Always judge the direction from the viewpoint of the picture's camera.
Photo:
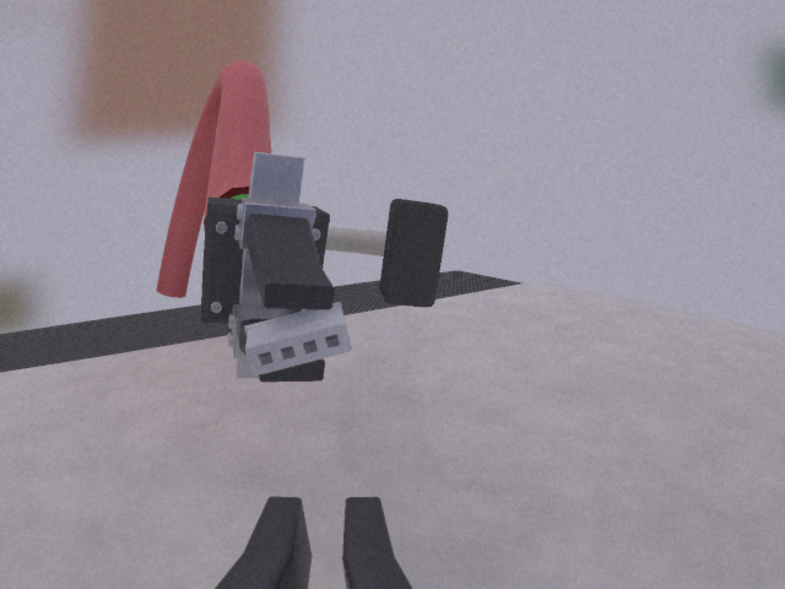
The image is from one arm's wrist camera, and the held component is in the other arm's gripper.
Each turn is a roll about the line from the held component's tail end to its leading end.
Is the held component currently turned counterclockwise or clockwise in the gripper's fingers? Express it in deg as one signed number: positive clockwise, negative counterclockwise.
-20.0
